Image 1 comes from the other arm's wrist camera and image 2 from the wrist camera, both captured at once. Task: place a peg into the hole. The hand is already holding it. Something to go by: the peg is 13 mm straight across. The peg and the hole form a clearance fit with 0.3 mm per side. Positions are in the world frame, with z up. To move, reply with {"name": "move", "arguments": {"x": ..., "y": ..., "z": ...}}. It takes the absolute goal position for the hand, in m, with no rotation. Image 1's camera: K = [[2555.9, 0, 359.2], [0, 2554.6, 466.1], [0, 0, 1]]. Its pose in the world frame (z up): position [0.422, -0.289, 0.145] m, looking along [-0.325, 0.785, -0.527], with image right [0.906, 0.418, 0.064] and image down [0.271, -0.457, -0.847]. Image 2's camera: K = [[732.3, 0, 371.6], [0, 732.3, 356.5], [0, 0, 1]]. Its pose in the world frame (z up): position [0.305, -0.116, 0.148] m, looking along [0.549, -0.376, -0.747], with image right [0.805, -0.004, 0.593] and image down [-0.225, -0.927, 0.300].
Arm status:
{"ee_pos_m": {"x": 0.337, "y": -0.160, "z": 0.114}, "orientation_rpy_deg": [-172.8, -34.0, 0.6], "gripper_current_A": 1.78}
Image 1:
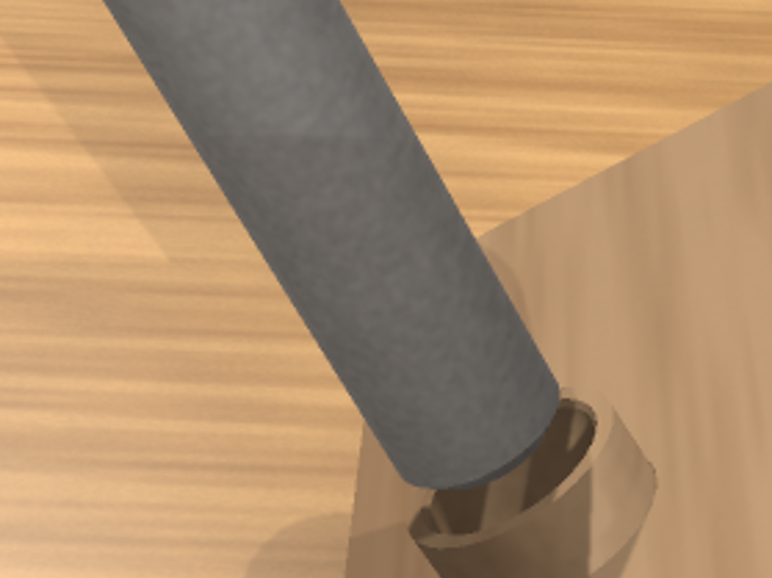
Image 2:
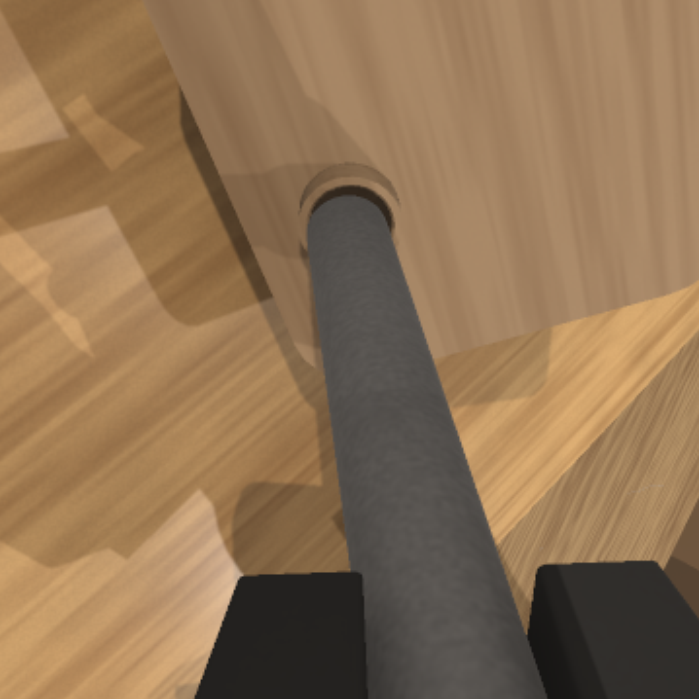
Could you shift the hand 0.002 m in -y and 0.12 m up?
{"name": "move", "arguments": {"x": 0.337, "y": -0.162, "z": 0.234}}

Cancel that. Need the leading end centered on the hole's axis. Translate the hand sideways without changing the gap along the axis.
{"name": "move", "arguments": {"x": 0.338, "y": -0.160, "z": 0.114}}
